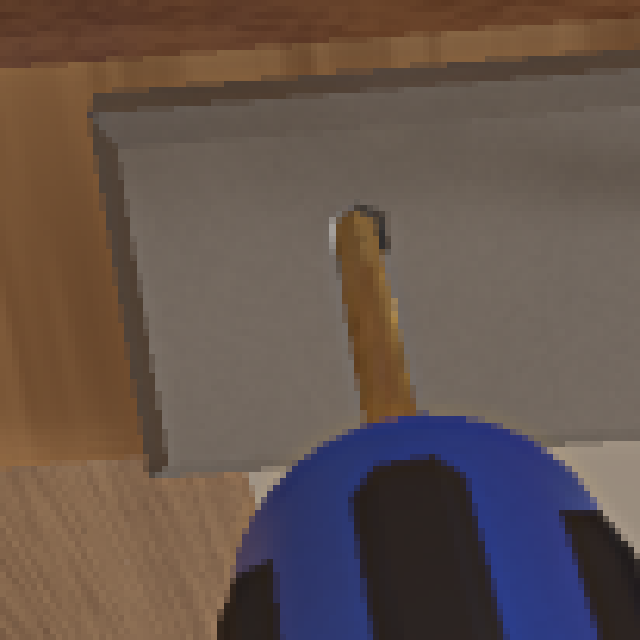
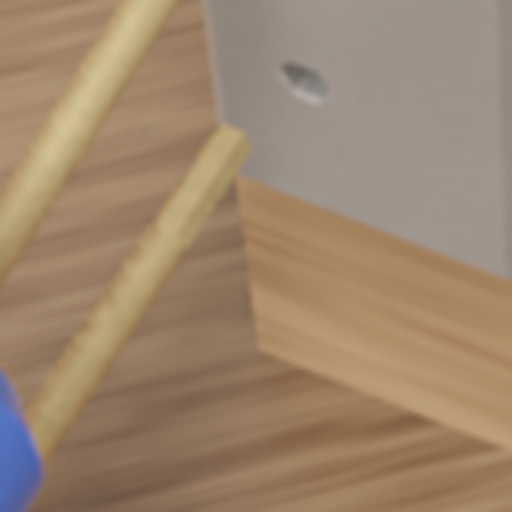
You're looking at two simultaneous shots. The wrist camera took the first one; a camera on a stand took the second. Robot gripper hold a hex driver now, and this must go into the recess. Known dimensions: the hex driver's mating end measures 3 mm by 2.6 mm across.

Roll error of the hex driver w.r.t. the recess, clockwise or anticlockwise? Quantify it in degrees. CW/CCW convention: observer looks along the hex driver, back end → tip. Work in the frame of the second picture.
Can't tell exactly from this view: probably between 8 degrees clockwise and 24 degrees anticlockwise. A closer look or another angle would help.

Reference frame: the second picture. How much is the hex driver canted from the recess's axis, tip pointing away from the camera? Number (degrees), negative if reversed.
4

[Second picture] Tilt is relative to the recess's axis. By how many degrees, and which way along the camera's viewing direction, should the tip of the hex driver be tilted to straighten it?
4° toward the camera

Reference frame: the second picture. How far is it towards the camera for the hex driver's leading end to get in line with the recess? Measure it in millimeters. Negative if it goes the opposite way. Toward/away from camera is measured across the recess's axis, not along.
1

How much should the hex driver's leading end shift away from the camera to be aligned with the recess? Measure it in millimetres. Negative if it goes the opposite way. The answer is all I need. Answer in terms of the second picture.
-1

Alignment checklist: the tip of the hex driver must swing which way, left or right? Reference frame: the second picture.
left

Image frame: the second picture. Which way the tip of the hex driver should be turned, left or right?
It should be turned to the left.

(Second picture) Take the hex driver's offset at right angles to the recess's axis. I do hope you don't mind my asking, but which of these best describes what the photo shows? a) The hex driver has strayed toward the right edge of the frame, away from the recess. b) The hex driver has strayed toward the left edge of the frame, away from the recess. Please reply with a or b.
b

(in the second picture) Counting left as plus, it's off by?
2 mm
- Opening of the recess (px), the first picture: [360, 235]
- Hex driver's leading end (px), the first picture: [354, 232]
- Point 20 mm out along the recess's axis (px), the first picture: [357, 352]
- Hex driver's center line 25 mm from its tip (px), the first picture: [383, 382]
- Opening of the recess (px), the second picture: [304, 83]
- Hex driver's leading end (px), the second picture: [234, 138]
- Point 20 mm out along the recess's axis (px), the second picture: [173, 303]
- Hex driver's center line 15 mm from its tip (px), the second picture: [131, 293]
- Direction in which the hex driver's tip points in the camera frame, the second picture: [0.44, -0.76, 0.47]
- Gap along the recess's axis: 6 mm
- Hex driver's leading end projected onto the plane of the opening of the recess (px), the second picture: [274, 72]
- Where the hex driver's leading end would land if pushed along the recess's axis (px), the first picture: [355, 199]
